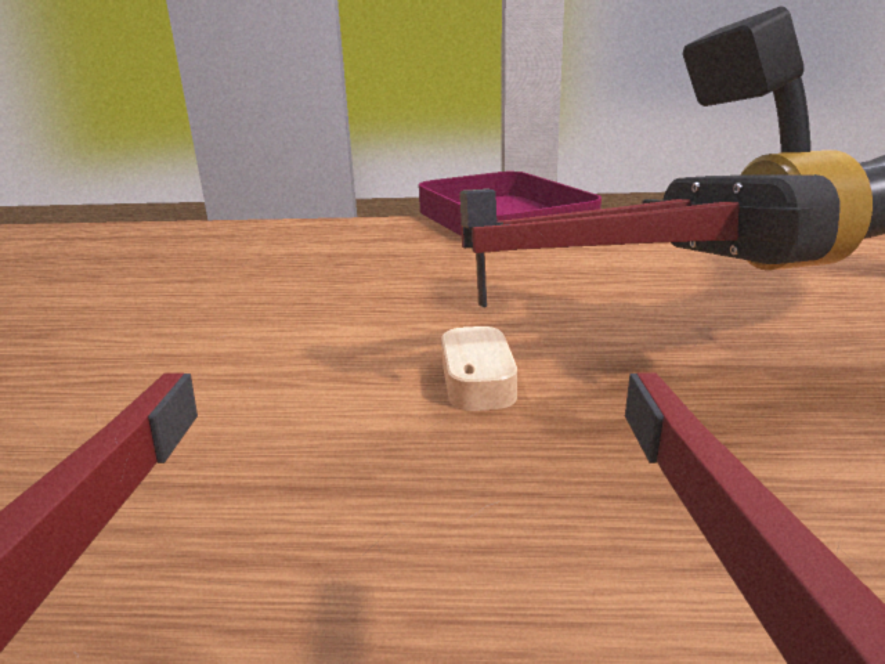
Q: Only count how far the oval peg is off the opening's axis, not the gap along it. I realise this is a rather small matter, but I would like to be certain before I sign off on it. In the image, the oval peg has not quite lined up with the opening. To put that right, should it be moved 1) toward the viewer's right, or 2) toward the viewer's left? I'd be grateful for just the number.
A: 2

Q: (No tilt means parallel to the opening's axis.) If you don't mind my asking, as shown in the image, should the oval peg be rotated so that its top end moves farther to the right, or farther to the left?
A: Its top end should move 2° farther to the right.

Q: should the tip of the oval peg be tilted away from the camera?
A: yes

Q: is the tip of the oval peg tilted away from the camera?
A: no

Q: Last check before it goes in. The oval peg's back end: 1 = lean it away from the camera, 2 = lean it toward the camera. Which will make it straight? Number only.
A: 2
